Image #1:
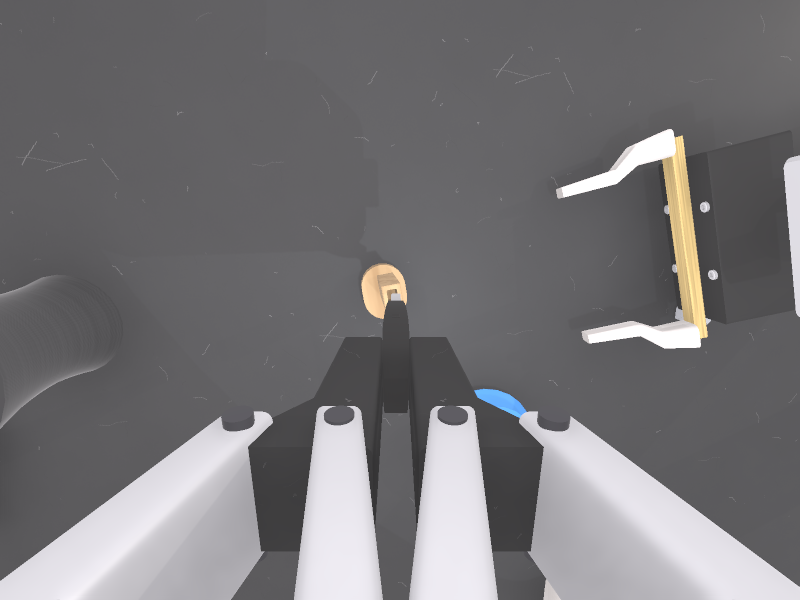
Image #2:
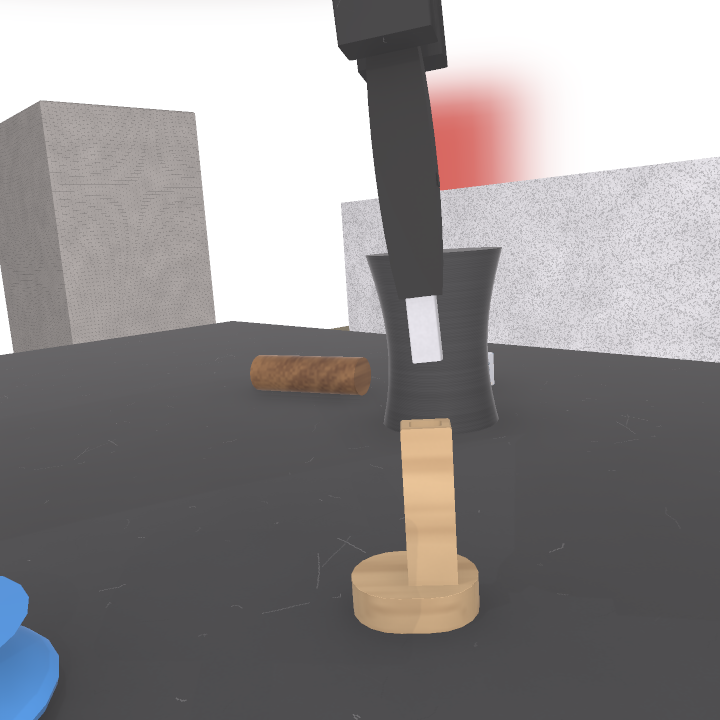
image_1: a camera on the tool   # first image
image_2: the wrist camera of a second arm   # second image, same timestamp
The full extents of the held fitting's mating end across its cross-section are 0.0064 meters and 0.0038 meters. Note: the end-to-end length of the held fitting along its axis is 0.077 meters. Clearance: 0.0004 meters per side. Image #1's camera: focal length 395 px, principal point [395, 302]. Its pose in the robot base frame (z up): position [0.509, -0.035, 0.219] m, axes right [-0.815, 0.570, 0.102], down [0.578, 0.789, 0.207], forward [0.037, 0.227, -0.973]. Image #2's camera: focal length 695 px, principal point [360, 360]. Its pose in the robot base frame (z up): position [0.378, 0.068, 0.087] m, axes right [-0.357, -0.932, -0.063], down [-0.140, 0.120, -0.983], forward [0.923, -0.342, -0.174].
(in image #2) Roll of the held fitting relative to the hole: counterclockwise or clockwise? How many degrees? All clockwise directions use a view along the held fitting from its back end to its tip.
clockwise, 10°

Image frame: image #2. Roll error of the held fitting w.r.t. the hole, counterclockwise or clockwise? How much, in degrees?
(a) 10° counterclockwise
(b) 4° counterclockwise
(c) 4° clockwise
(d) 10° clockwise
d

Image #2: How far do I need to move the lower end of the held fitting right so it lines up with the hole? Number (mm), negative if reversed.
-1.2

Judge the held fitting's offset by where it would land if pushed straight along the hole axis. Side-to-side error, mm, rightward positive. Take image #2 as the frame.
1.2 mm

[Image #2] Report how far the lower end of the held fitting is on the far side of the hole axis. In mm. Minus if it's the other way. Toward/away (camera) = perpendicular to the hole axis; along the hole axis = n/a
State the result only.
-0.1

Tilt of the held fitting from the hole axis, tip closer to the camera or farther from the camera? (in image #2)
closer

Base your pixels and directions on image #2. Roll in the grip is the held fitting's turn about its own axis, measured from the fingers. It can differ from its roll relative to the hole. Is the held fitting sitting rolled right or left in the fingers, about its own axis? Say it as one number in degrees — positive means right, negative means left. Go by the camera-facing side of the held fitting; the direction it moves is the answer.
0
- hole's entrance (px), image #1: [392, 297]
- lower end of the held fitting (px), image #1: [395, 300]
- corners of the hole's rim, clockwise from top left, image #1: [386, 290], [396, 288], [399, 303], [389, 305]
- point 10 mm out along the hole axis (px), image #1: [395, 301]
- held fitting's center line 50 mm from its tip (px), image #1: [395, 348]
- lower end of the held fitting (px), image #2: [428, 361]
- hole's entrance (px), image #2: [425, 423]
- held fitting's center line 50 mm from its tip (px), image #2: [402, 132]
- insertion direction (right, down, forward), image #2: [0.06, 0.98, 0.17]
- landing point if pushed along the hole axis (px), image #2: [430, 423]
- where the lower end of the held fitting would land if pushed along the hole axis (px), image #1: [392, 294]

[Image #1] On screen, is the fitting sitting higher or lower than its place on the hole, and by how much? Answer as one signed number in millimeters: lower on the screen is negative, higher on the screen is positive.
+1.2 mm

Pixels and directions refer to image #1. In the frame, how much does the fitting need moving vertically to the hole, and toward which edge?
1.2 mm, toward the bottom edge
